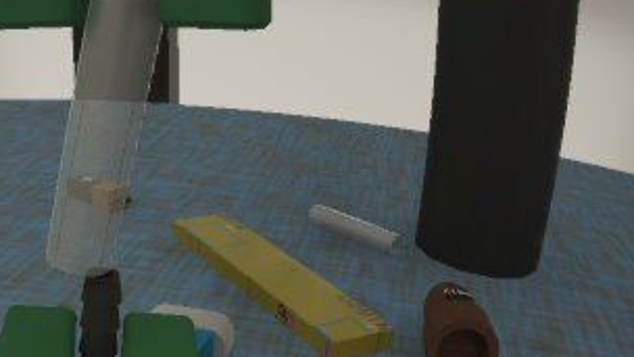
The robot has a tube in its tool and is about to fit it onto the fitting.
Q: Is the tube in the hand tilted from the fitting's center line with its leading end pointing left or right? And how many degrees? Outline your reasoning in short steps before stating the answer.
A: Leading end at (78, 261)
30 mm back along its center line: (110, 94)
If it were straight, that would be at (86, 89)
The difference has a component of 24.1 px right
At about 6.39 px/mm, that's 24.1 / 6.39 = 3.8 mm
Its tail end leans asin(3.8 / 30) = 7° that way, so its leading end points left
Answer: left, 7 degrees

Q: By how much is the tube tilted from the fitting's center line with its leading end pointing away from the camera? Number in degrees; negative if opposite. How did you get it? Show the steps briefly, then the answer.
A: If it were straight, the tube would be seen about 67° from end-on
It's seen about 64° from end-on
Its tail end leans 67 - 64 = 3° towards the camera, so its leading end points away from the camera
Answer: +3

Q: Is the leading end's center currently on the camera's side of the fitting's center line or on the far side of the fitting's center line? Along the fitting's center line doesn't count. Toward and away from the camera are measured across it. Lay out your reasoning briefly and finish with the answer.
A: Leading end at (78, 261), fitting at (103, 273)
Gap along the axis ≈ 3.6 mm
Pushed straight on, it lands at (77, 280)
Its miss has a component of 8.4 px towards the camera
Scale that way ≈ 2.28 px/mm
Offset = 8.4 / 2.28 = 3.7 mm
Answer: camera's side
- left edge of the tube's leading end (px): (45, 256)
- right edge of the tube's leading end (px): (110, 266)
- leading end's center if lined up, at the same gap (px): (104, 254)
